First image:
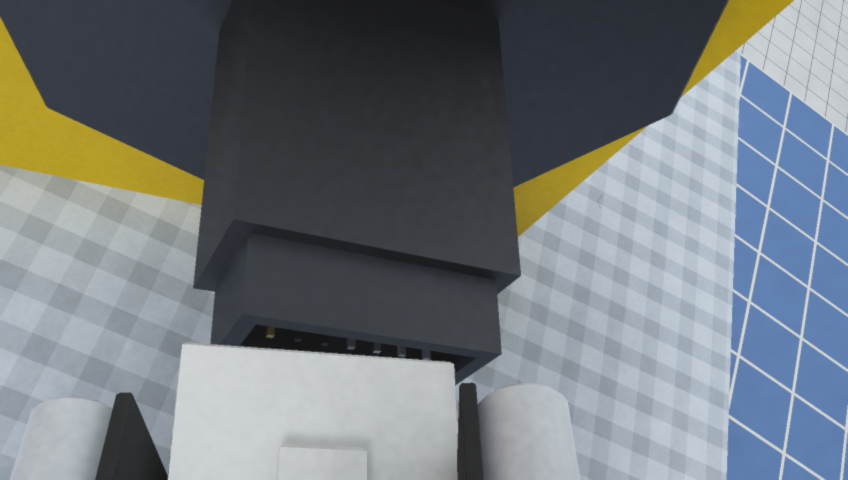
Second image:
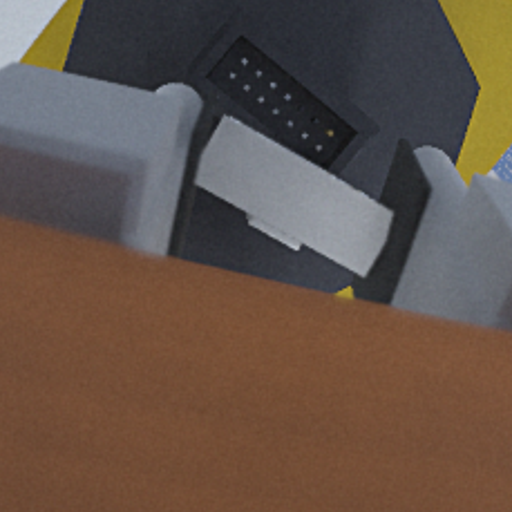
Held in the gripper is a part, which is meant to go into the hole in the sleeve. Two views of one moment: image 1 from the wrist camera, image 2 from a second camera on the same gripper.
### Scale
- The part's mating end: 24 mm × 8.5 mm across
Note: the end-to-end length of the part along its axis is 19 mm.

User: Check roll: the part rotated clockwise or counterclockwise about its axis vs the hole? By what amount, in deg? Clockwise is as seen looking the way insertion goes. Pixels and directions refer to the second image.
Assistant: 9.9 degrees counterclockwise
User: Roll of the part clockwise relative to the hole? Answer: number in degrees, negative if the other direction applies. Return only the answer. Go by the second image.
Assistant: -9.9
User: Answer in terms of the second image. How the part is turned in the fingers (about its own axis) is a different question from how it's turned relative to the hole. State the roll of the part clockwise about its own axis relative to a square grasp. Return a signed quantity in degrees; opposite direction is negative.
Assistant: 16.0
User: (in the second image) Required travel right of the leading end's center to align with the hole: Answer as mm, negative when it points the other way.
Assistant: -0.2
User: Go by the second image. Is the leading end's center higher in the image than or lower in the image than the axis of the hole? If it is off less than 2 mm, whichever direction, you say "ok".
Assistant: Lower
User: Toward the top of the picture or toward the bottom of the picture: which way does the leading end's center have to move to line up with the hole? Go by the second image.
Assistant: Up
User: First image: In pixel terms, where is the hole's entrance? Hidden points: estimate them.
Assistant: (356, 356)
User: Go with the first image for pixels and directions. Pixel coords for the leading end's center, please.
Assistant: (315, 368)
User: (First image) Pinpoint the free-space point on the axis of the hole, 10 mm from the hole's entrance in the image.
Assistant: (355, 450)
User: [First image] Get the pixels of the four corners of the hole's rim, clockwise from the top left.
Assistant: (256, 324), (477, 357), (440, 383), (231, 355)
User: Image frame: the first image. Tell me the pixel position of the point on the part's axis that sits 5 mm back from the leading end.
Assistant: (313, 421)
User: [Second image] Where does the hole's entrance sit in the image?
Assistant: (282, 104)
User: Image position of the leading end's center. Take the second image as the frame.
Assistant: (285, 180)
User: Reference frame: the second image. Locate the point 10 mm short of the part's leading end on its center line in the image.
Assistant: (290, 188)
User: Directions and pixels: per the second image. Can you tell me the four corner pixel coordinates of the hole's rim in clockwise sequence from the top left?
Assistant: (241, 33), (358, 132), (323, 174), (205, 76)
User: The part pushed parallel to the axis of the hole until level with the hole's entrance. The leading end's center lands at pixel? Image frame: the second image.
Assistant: (283, 177)
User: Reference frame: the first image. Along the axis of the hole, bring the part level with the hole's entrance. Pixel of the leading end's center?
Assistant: (316, 314)
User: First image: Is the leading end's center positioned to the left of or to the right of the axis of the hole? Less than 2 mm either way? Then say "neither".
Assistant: Left
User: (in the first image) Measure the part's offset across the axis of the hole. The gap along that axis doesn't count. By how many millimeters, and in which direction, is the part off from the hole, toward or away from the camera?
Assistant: 10.8 mm toward the camera
